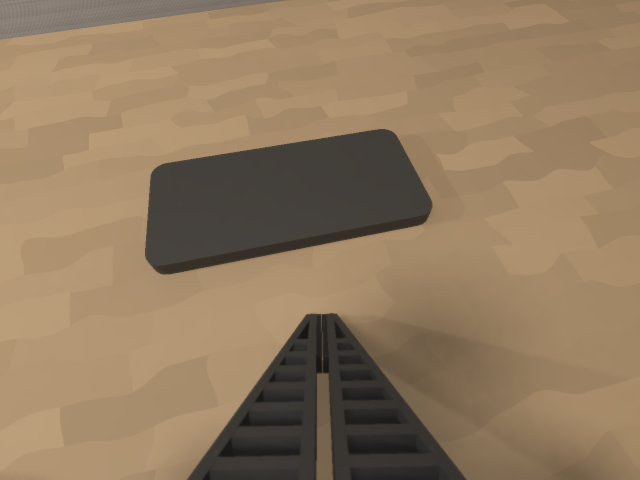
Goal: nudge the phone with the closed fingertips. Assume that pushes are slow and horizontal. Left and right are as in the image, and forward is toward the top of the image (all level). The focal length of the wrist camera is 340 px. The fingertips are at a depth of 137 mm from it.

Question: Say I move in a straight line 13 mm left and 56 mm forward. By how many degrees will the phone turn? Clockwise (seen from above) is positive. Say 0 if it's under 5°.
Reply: 0
